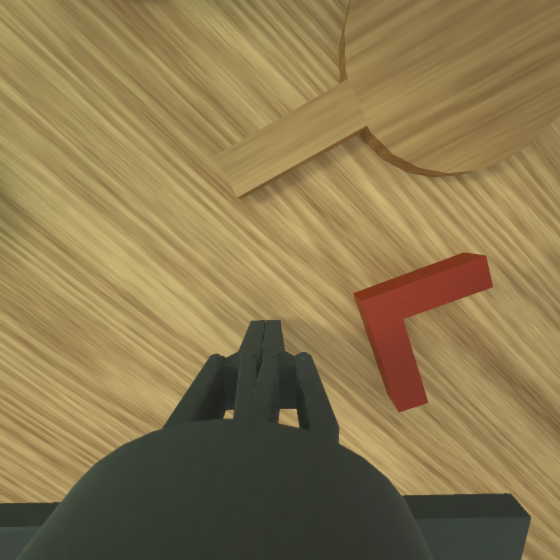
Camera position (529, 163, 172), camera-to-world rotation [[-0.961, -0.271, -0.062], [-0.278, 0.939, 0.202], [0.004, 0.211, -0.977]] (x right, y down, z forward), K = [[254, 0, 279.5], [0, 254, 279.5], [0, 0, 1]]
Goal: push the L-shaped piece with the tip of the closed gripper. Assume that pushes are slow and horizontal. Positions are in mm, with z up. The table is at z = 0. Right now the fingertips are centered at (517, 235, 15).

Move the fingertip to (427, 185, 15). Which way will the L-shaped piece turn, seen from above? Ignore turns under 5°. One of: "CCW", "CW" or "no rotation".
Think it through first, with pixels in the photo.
The push goes from (266, 335) to (420, 303).
In the photo, it goes mostly right.
The center of mass is at (407, 323). Projected to the push's height, it's at (411, 326).
The push's line passes above the center of mass.
Pushing right, above the center of mass, turns it clockwise.
Answer: CW

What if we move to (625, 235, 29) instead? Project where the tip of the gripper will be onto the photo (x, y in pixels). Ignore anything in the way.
(87, 299)

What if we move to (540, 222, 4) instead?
(240, 305)
